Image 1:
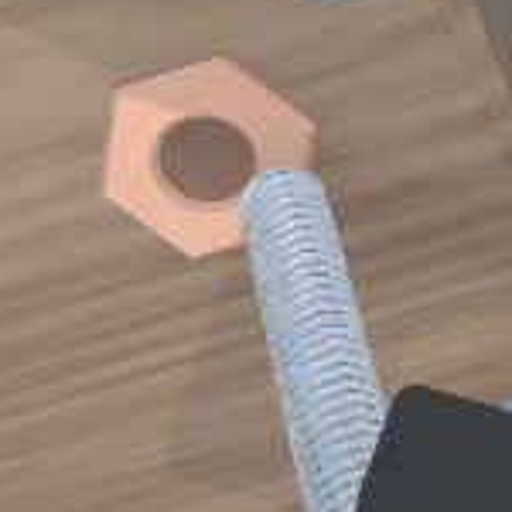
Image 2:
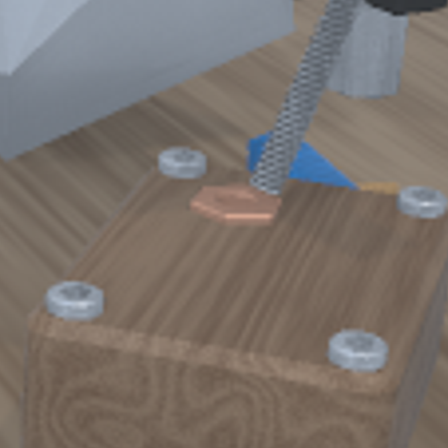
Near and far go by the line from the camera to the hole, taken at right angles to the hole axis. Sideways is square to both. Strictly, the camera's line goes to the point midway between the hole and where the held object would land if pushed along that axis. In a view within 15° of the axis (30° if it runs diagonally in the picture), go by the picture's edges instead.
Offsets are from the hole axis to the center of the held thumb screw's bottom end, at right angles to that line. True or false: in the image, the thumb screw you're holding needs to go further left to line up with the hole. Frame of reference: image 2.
True
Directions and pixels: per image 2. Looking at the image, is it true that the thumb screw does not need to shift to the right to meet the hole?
Yes
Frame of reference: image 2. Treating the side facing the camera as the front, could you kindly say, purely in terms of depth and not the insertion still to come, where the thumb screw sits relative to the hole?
Behind it
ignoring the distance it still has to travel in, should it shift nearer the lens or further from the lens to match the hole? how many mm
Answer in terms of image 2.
nearer the lens, 2.9 mm
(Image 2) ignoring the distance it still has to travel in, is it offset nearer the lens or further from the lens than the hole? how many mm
further from the lens, 2.9 mm
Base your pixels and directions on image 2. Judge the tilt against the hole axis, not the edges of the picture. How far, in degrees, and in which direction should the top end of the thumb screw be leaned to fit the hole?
17° to the left
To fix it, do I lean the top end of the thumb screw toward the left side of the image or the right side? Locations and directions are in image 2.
Left side
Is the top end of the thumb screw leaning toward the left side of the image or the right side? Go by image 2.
Right side
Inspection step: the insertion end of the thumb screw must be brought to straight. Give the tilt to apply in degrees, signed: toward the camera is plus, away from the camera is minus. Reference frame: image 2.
-11°
